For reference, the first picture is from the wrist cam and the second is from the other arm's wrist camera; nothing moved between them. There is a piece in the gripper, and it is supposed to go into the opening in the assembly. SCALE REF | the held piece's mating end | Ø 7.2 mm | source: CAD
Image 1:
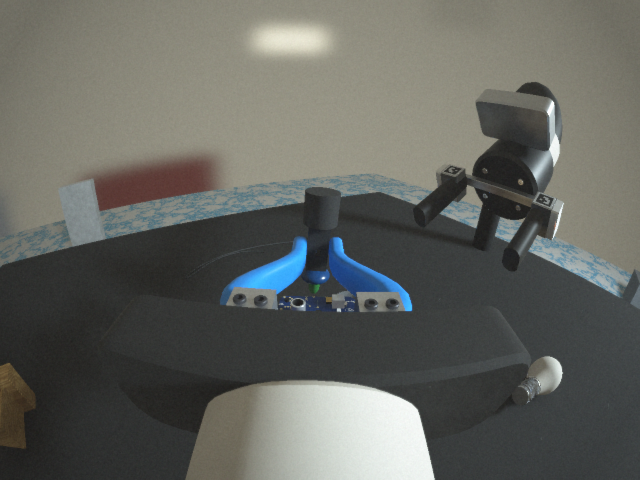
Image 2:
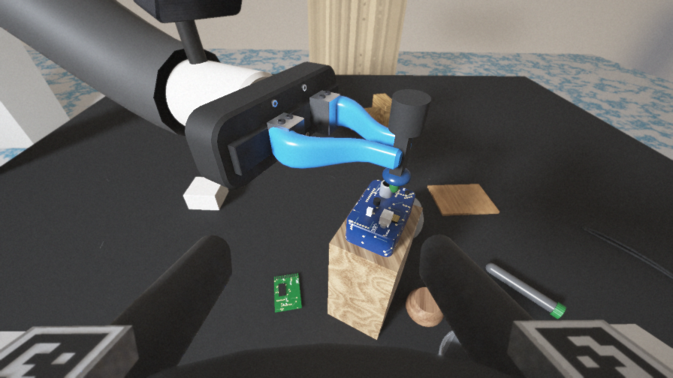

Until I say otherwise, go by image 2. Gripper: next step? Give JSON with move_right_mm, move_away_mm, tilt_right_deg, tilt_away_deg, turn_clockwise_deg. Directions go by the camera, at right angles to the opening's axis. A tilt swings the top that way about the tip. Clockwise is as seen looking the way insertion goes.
{"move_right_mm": -5.2, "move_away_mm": 11.5, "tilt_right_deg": 1, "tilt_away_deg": 3, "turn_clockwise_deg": 0}
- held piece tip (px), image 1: (313, 291)
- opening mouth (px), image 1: (297, 302)
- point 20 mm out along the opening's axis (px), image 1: (297, 277)
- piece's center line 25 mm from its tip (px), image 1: (316, 260)
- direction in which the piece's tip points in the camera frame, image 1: [-0.09, 0.91, 0.40]
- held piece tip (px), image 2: (393, 190)
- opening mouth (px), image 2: (387, 183)
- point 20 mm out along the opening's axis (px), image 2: (392, 161)
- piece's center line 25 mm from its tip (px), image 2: (399, 162)
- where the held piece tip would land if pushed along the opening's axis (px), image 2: (392, 194)
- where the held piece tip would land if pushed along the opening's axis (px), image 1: (313, 295)
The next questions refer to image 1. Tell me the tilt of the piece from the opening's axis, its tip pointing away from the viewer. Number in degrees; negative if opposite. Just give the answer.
0
